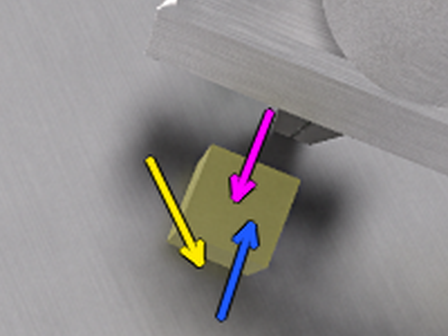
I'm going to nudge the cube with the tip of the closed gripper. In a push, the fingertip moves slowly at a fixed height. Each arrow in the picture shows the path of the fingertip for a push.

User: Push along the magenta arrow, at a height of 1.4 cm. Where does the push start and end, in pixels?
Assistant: From (269, 112) to (236, 197)

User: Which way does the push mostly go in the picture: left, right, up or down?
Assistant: down

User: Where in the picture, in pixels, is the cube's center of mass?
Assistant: (230, 212)

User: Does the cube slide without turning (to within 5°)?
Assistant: Yes.
